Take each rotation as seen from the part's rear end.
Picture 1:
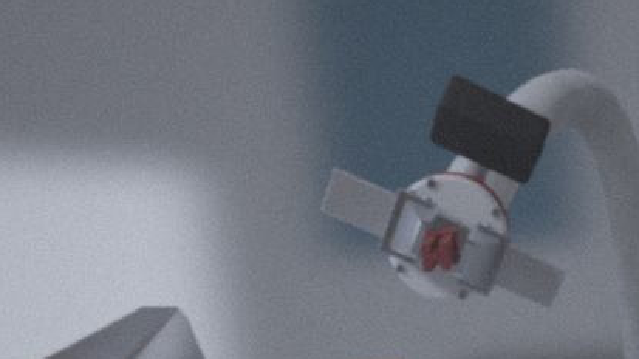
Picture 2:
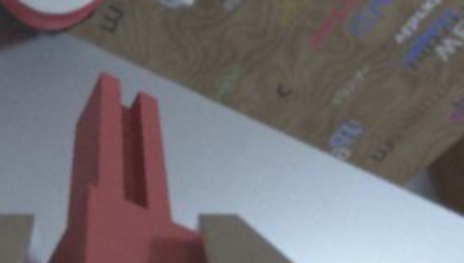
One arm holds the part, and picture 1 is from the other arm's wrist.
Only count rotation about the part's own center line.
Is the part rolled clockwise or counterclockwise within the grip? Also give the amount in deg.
Clockwise, 27°

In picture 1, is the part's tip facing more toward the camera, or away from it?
Toward

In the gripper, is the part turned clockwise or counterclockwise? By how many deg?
Clockwise, 27°
